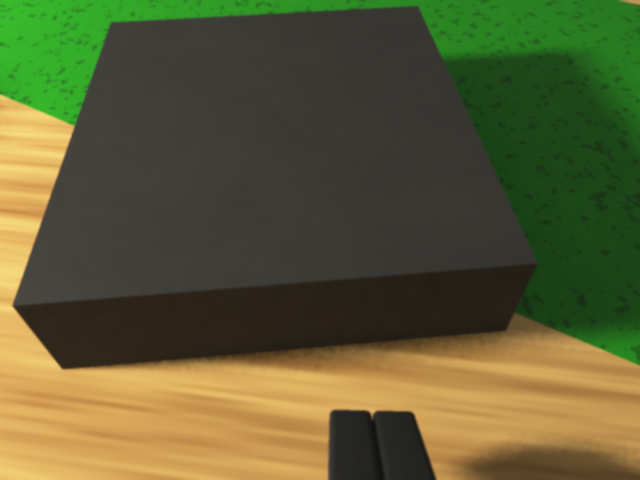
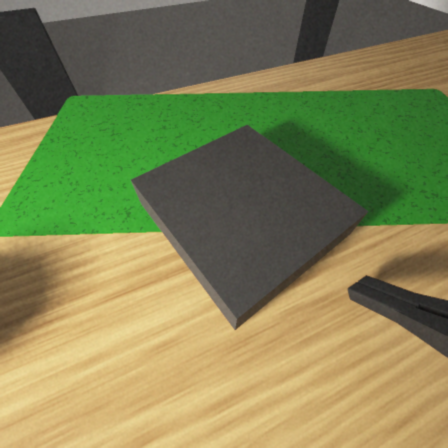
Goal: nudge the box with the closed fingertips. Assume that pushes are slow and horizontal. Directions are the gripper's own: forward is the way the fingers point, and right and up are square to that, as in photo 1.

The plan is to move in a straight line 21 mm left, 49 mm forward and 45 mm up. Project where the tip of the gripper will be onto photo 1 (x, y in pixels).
(300, 231)

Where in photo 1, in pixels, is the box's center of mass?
(275, 151)

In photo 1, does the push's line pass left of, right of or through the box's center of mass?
Through it

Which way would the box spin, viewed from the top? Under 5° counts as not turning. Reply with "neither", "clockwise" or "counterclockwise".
neither
